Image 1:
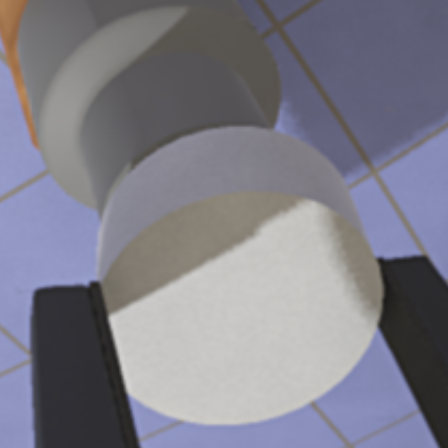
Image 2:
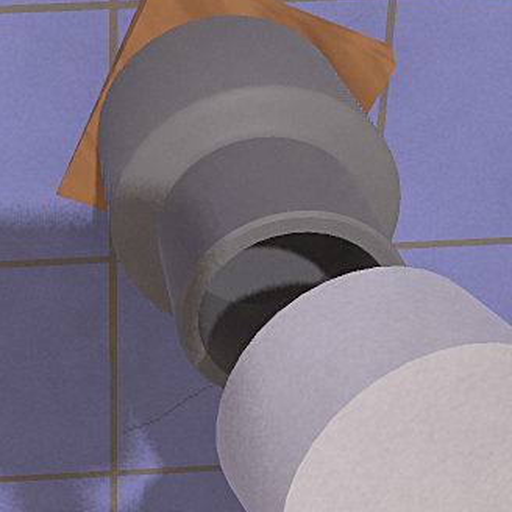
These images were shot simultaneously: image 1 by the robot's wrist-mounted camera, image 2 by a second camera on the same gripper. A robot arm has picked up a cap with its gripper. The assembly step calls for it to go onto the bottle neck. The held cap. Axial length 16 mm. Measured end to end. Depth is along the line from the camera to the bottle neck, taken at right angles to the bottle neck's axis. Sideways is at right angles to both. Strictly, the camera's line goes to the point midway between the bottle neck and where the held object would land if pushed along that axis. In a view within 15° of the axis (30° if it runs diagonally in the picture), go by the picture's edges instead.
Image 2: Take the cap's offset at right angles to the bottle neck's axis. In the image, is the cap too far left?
No

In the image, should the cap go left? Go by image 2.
Yes

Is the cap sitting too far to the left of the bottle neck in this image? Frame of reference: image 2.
No

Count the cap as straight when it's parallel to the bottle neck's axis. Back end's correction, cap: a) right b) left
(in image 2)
b

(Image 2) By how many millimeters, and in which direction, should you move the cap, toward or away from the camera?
3.9 mm toward the camera

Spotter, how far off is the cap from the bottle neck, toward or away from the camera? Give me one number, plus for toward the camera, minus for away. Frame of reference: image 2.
-3.9 mm

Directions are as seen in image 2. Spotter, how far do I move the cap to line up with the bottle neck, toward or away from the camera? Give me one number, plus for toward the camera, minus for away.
+3.9 mm
